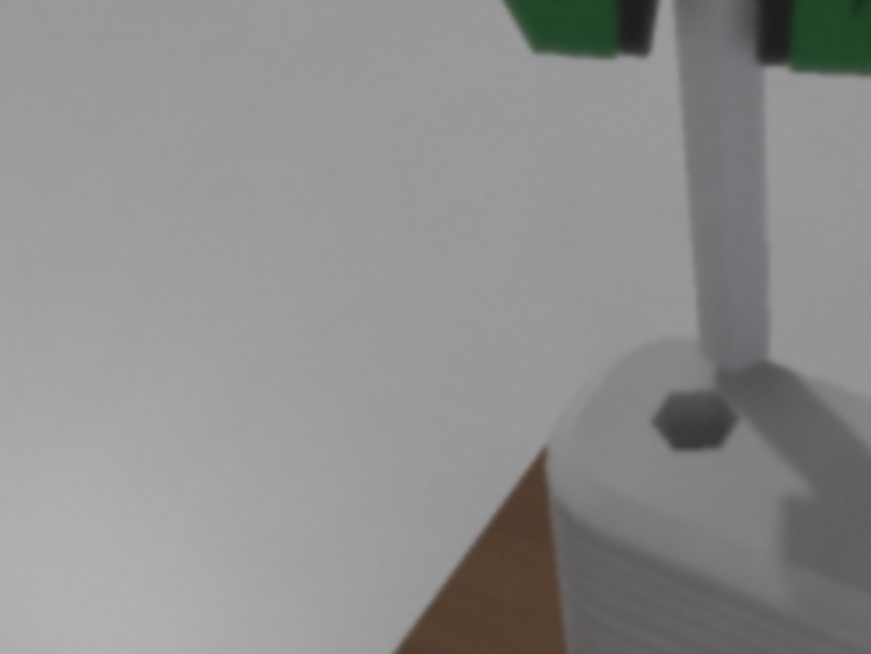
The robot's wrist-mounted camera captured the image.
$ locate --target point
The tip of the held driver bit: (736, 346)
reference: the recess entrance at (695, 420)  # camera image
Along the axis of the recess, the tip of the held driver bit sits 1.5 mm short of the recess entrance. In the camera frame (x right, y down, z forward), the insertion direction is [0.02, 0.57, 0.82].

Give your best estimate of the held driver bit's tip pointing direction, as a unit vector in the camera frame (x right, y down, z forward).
[0.08, 0.58, 0.81]
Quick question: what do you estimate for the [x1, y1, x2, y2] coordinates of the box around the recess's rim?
[652, 390, 737, 451]
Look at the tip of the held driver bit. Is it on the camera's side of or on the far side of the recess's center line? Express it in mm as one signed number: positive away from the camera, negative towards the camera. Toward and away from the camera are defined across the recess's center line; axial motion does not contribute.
5.5
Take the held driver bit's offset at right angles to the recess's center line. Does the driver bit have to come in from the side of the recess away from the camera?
Yes
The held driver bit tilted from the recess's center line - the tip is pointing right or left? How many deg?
right, 3°
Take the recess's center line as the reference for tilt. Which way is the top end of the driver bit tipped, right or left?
It's tipped left.
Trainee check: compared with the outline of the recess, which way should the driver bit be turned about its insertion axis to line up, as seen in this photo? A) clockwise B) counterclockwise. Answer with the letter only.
A
